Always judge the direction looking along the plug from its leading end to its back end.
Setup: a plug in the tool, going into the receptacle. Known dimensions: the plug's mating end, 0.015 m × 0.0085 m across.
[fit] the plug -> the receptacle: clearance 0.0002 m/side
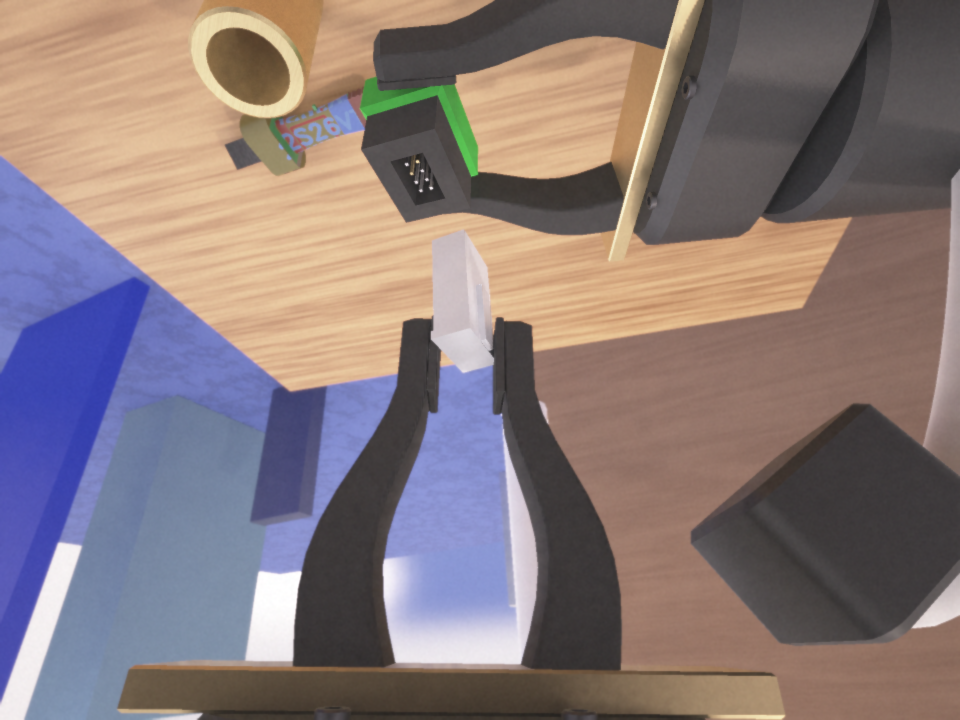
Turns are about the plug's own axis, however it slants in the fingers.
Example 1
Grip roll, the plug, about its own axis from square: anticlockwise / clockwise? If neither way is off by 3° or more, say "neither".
clockwise
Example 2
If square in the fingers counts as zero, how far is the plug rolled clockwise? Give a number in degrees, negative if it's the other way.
24
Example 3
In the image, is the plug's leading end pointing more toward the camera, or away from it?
away
